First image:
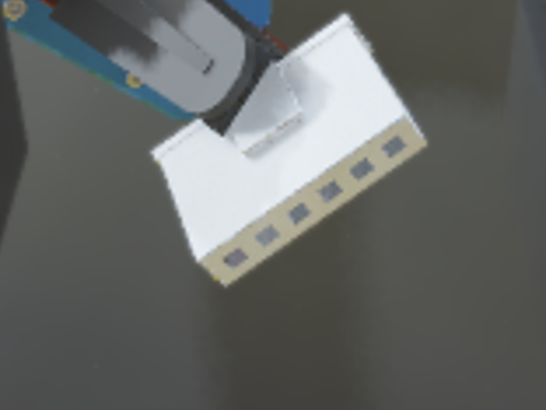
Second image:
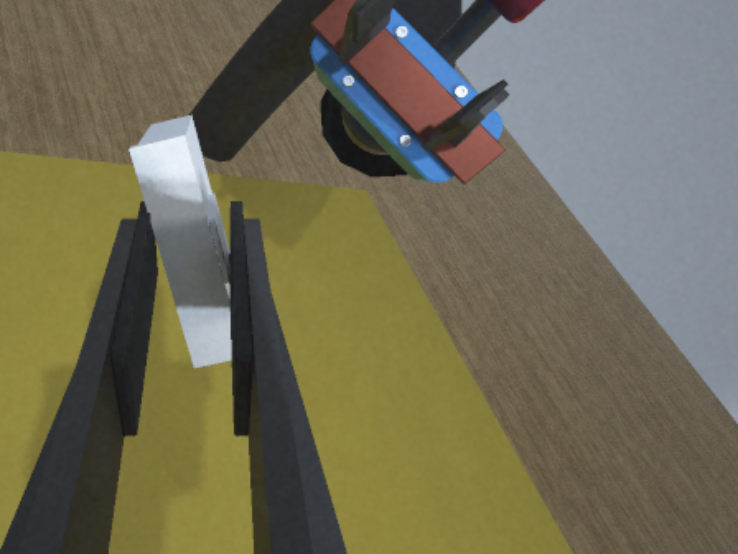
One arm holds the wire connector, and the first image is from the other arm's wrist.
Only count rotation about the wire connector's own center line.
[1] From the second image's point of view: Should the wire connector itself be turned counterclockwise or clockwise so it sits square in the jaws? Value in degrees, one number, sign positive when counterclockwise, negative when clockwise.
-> -14
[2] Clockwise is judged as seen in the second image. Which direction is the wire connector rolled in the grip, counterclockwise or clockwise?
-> Counterclockwise
